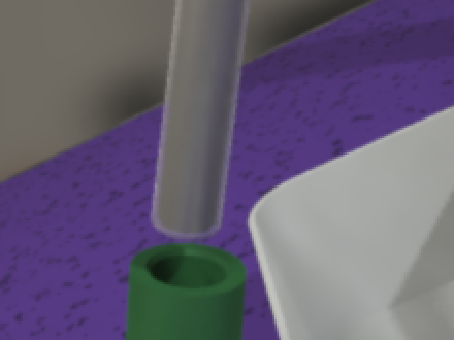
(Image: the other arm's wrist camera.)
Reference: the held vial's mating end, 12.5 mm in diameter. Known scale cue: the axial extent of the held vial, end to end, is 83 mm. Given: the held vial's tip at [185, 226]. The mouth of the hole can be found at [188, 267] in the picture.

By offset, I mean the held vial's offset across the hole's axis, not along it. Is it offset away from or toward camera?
Toward

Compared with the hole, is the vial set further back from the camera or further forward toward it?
Further forward
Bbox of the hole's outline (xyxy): [150, 251, 226, 285]
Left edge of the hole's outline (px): [150, 265]
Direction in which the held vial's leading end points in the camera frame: [-0.12, 0.98, 0.16]
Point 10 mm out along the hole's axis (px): [191, 215]
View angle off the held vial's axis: 65 degrees

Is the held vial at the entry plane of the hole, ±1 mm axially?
No
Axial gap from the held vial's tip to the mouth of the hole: 8.6 mm
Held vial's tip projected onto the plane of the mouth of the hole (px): [182, 271]
